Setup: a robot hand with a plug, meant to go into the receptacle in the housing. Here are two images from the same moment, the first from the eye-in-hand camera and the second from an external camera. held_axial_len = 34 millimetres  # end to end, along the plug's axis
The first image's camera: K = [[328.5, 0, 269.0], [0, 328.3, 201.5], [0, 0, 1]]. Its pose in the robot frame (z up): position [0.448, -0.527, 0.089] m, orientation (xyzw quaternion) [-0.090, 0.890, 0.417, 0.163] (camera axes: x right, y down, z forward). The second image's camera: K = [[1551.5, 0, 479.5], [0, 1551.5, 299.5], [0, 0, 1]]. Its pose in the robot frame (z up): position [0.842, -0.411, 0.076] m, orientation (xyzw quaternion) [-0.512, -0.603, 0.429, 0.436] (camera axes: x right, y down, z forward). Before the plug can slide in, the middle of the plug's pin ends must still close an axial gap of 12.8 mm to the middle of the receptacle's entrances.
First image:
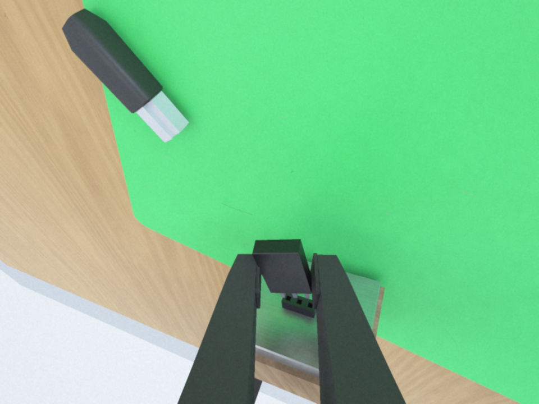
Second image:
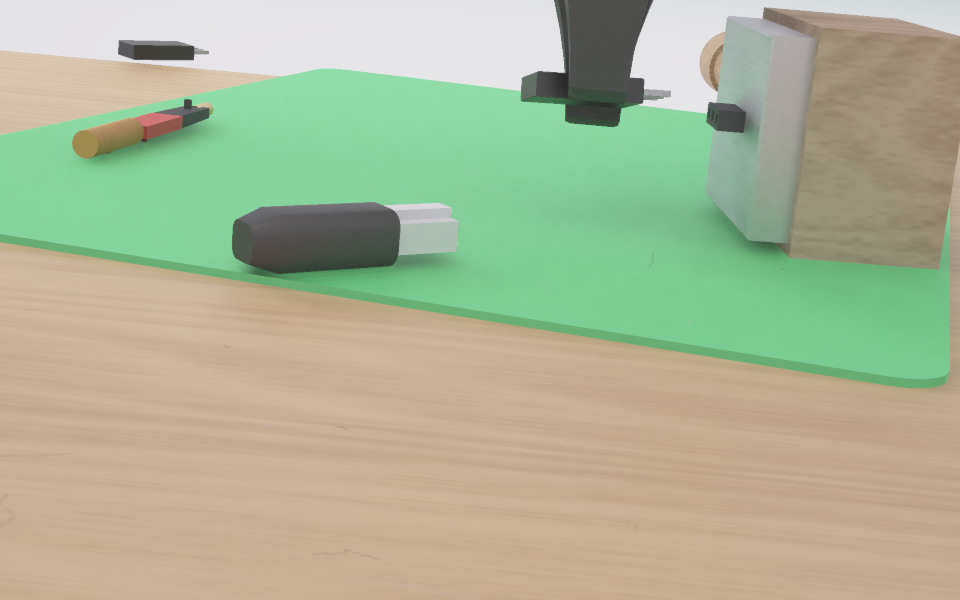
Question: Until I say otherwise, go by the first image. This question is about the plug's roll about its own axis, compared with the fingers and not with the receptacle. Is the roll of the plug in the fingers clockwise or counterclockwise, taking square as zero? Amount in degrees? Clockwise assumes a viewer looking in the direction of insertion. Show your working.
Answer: Across its leading end, its midline runs from (281, 295) to (309, 296)
Square in the fingers, that would run from (281, 297) to (309, 294)
So it's rolled about 9° clockwise
Final answer: 9° clockwise
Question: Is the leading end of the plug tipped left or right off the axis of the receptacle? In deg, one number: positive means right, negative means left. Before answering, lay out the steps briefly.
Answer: Leading end at (295, 296)
30 mm back along its center line: (278, 253)
If it were straight, that would be at (292, 256)
The difference has a component of 13.6 px left
At about 2.9 px/mm, that's 13.6 / 2.9 = 4.7 mm
Its rear end leans asin(4.7 / 30) = 9° that way, so its leading end points right
Final answer: 9
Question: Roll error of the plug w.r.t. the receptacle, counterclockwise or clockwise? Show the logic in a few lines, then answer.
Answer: Across its leading end, its midline runs from (281, 295) to (309, 296)
Matched to the receptacle, that would run from (282, 293) to (309, 299)
So it's rolled about 12° counterclockwise
Final answer: counterclockwise
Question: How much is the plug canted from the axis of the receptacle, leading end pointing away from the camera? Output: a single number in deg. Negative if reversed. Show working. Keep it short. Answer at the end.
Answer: Leading end at (295, 296)
30 mm back along its center line: (278, 253)
If it were straight, that would be at (292, 256)
The difference has a component of 4.2 px away from the camera
At about 2.47 px/mm, that's 4.2 / 2.47 = 1.7 mm
Its rear end leans asin(1.7 / 30) = 3° that way, so its leading end points towards the camera
Final answer: -3
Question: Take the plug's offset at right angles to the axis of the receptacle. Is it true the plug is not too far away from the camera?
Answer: Yes
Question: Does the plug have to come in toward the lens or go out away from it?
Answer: out
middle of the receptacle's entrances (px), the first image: (299, 301)
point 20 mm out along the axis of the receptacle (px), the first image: (298, 279)
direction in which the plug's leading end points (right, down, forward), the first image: [0.25, 0.69, 0.68]
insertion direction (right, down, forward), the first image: [0.09, 0.67, 0.74]
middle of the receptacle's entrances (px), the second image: (712, 116)
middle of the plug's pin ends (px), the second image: (663, 95)
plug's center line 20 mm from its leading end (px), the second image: (585, 90)
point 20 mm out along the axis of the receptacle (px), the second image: (632, 109)
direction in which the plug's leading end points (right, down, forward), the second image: [0.98, 0.04, 0.21]
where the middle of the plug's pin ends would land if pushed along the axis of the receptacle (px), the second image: (714, 99)
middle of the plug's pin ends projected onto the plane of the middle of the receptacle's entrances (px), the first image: (296, 309)
